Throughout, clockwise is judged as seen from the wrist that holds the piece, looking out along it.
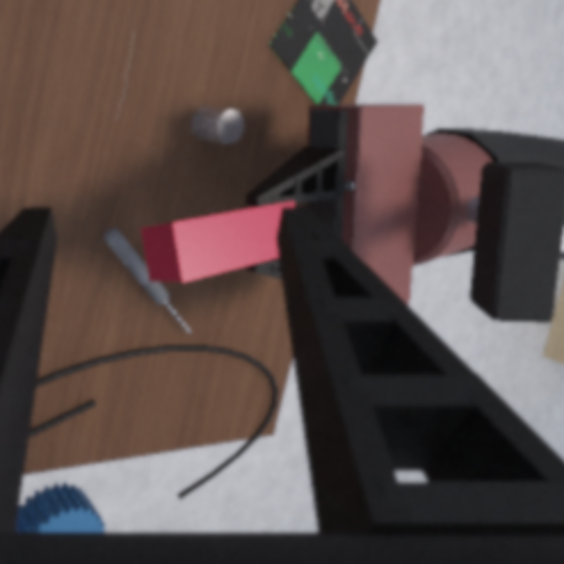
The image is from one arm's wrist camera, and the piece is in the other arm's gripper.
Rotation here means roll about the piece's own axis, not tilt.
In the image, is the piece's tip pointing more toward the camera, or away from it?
Toward

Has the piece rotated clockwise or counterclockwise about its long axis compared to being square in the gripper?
Clockwise
